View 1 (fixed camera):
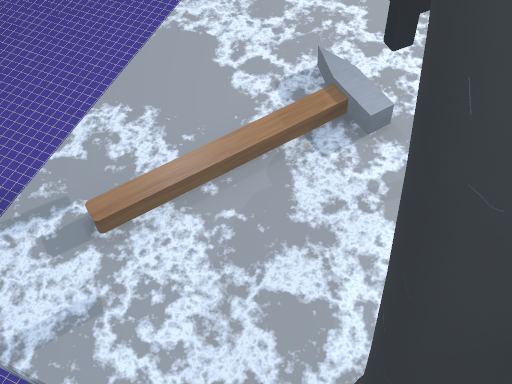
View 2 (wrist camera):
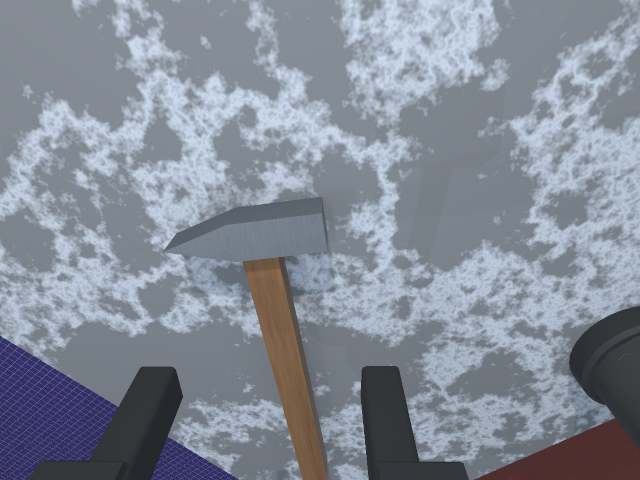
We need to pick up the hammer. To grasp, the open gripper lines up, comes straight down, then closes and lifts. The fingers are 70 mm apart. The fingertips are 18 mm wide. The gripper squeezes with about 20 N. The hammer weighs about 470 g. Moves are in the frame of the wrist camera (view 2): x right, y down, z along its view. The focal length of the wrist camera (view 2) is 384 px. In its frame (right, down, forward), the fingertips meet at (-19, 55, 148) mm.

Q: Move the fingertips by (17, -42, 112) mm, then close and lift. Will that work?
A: No

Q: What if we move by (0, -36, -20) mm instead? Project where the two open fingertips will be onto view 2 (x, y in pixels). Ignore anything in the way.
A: (158, 297) and (367, 296)

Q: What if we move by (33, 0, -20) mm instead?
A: (255, 405) and (465, 405)

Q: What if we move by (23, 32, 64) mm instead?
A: (264, 396) and (391, 396)

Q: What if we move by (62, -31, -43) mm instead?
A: (346, 330) and (604, 329)
